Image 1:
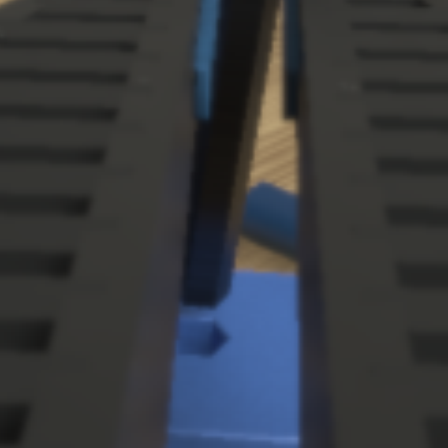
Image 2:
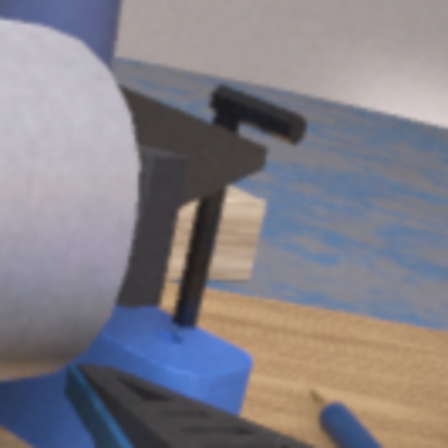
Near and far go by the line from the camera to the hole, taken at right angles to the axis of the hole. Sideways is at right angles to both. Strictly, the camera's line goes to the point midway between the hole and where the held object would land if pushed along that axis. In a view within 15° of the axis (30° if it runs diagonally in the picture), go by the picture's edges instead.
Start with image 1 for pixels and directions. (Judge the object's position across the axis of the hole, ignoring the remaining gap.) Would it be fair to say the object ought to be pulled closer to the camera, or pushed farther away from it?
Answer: pulled

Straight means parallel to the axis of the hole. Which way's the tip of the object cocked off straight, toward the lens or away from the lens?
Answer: Away

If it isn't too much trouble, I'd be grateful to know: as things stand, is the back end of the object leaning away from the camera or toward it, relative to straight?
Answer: Toward

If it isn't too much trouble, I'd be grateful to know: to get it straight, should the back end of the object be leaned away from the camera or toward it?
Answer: Away

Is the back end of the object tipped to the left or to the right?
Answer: right

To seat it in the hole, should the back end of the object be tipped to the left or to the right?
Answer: left

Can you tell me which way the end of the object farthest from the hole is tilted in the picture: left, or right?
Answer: Right
